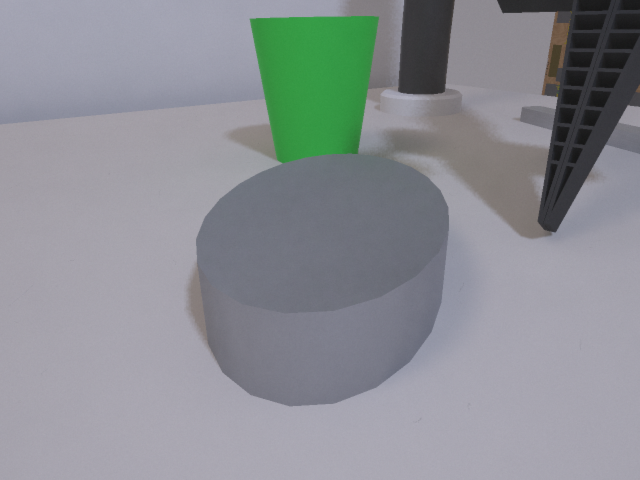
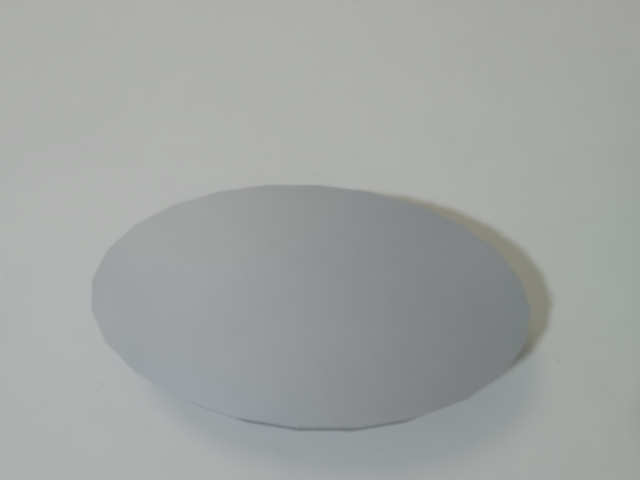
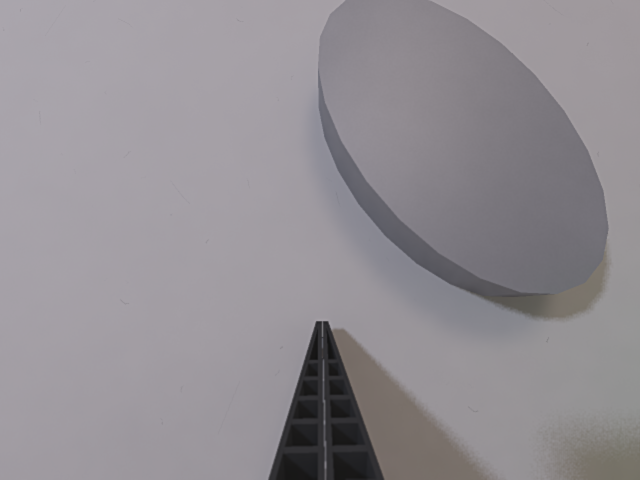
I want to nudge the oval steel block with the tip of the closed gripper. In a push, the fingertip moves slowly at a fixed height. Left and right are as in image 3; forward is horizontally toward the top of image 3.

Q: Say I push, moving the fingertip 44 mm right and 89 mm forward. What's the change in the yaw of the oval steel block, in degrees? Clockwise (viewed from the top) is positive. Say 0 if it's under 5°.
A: 20
